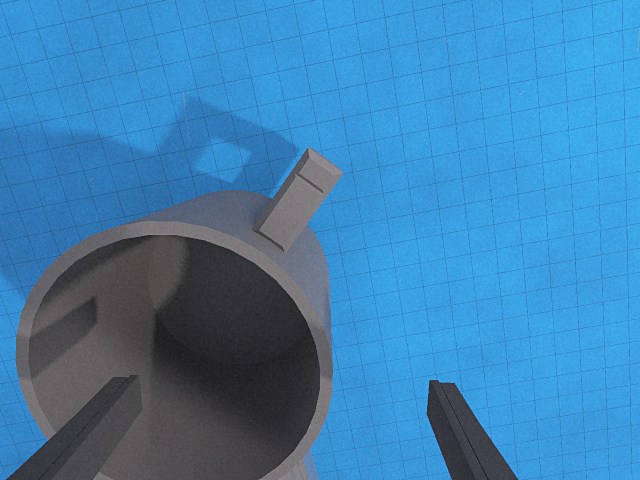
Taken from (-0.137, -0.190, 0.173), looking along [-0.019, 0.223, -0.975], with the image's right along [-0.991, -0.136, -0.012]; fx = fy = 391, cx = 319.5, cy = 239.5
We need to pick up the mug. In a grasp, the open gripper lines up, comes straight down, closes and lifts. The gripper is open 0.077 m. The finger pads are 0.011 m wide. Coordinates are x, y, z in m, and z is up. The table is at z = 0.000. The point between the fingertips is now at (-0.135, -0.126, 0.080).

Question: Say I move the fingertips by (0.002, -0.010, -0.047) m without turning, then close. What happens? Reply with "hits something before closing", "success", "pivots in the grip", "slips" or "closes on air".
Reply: success

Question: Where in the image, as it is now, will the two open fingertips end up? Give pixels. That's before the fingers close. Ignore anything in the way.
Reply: (193, 294) and (395, 297)

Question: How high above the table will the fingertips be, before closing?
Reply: 0.033 m

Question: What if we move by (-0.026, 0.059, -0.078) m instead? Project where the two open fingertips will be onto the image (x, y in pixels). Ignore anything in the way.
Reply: (261, 407) and (415, 409)

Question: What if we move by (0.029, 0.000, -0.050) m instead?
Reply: (126, 306) and (322, 309)

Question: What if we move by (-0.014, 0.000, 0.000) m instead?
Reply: (192, 397) and (477, 402)

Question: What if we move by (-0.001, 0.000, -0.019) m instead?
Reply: (172, 355) and (415, 359)

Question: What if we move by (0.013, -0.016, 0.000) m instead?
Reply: (94, 331) and (390, 335)
